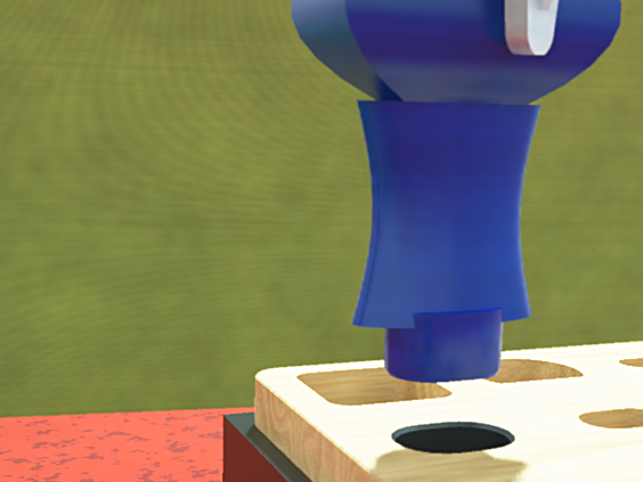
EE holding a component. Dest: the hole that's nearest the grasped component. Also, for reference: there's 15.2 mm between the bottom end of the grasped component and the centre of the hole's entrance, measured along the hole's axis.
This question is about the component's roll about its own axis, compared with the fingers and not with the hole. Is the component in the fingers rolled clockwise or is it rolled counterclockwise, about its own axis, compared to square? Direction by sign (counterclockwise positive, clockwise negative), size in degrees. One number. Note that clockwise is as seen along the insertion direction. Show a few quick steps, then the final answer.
Across its leading end, its midline runs from [390, 375] to [491, 366]
Square in the fingers, that would run from [410, 381] to [472, 361]
So it's rolled about 30° clockwise
Final answer: -30

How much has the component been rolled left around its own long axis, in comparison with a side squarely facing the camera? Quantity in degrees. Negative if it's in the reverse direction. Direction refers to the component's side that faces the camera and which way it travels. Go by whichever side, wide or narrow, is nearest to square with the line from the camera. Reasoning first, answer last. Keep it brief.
Across its leading end, its midline runs from [390, 375] to [491, 366]
Square to the camera, that would run from [386, 368] to [498, 373]
So it's rolled about 27° right
Final answer: -27

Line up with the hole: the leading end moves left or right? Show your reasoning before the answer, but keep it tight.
Leading end at [442, 371], hole at [453, 436]
Gap along the axis ≈ 15.2 mm
Pushed straight in, it lands at [439, 441]
Its miss has a component of 13.7 px left
Scale that way ≈ 4.75 px/mm
Offset = 13.7 / 4.75 = 2.9 mm
Final answer: Right

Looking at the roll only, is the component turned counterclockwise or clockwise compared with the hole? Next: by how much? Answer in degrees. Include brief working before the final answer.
Across its leading end, its midline runs from [390, 375] to [491, 366]
Matched to the hole, that would run from [391, 375] to [491, 366]
So it's rolled about 0°
Final answer: 0°

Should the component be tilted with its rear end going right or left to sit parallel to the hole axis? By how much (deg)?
0°

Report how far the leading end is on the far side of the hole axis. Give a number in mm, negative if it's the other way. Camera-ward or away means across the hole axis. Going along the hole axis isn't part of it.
-4.2

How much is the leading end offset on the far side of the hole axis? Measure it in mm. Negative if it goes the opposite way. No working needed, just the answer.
-4.2

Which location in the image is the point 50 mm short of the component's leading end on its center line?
[450, 127]

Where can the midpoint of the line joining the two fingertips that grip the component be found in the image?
[435, 51]

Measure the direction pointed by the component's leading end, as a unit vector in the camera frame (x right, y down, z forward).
[-0.03, 0.99, 0.16]

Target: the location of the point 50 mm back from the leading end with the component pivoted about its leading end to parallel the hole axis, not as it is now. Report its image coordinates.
[452, 127]
